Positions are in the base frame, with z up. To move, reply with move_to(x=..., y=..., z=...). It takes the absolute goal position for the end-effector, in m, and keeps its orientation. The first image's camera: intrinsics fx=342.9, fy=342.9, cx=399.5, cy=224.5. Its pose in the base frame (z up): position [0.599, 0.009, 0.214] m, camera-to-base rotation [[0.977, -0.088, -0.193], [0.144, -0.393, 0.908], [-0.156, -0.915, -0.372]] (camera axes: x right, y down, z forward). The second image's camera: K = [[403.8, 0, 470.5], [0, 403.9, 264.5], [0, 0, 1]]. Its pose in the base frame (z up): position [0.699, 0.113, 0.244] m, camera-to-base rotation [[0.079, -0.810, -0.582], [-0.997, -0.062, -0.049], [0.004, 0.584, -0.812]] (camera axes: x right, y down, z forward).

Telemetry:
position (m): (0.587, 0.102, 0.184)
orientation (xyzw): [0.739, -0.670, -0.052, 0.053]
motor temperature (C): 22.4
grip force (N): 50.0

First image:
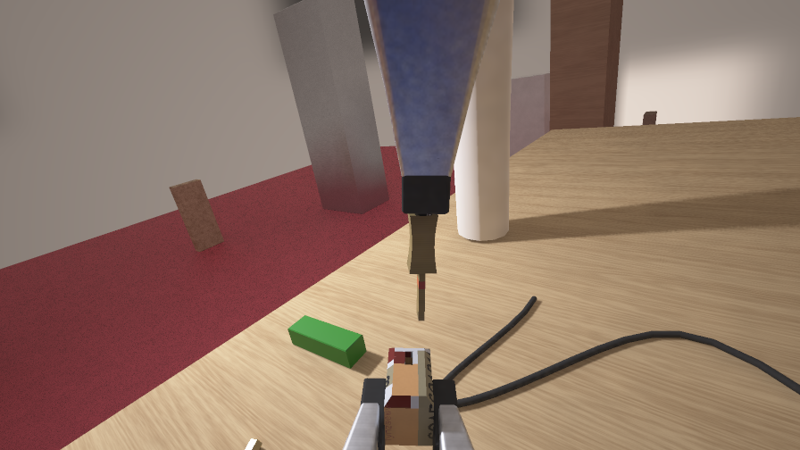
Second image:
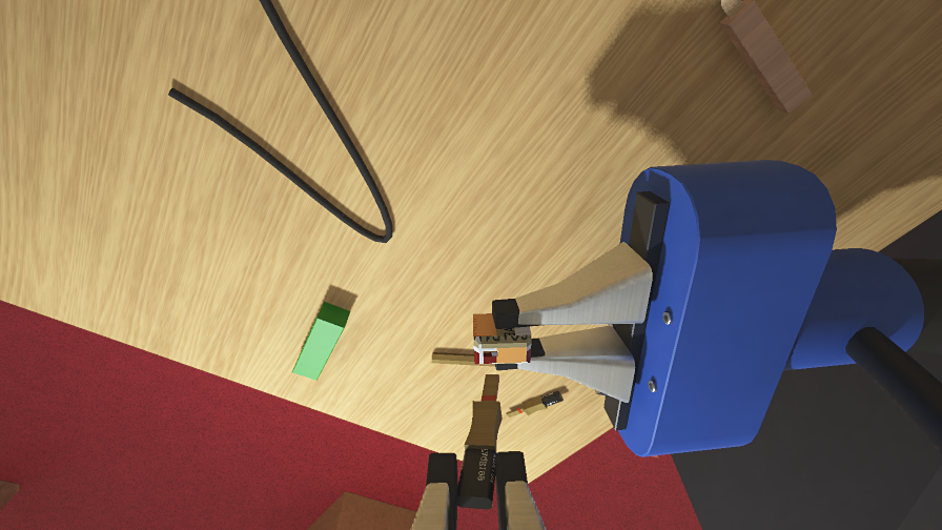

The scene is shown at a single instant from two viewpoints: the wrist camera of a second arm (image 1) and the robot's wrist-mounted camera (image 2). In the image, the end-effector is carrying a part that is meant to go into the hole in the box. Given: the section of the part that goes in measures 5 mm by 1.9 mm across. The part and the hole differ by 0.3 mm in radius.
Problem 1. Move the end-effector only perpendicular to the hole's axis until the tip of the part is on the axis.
move_to(x=0.584, y=0.102, z=0.185)
